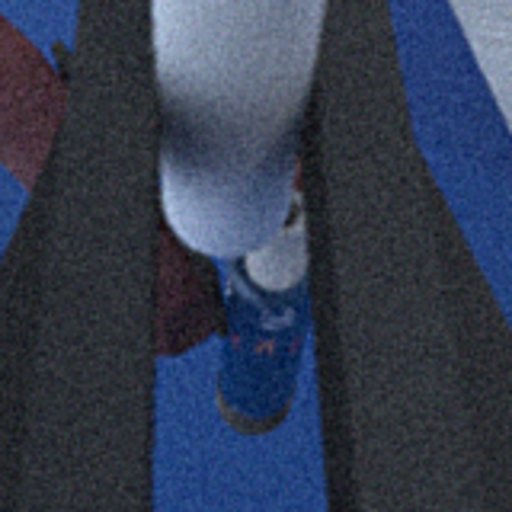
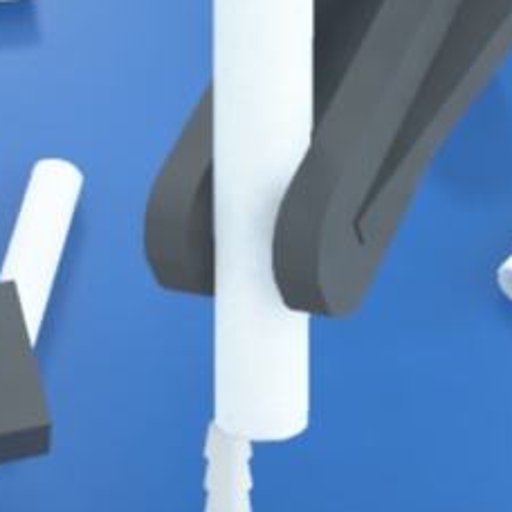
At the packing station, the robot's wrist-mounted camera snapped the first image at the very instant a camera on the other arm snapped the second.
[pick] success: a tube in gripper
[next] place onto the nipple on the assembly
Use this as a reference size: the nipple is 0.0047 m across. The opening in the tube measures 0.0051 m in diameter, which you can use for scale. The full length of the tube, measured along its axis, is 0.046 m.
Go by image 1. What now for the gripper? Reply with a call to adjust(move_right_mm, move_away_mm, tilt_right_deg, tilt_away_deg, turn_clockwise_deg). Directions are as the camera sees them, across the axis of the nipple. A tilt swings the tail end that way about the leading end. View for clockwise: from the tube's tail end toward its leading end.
adjust(4.2, -0.2, 0, 0, 0)
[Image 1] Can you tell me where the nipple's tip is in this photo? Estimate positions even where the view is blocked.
[284, 211]
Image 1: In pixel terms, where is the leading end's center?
[226, 197]
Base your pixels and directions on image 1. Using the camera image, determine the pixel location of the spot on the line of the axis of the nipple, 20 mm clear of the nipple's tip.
[299, 116]
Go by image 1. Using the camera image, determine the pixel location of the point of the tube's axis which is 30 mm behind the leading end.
[236, 35]
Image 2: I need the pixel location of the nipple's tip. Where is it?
[228, 424]
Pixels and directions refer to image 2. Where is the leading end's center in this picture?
[261, 424]
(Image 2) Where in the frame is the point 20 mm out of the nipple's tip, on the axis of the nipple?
[227, 229]
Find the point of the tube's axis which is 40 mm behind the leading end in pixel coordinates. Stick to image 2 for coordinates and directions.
[263, 13]
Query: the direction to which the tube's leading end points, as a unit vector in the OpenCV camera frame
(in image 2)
[0.00, 0.97, 0.25]
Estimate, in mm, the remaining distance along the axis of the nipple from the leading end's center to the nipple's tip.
1 mm
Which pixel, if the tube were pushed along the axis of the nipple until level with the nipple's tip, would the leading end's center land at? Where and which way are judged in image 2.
[261, 434]
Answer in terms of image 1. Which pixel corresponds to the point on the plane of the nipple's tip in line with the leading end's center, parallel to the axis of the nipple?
[226, 202]
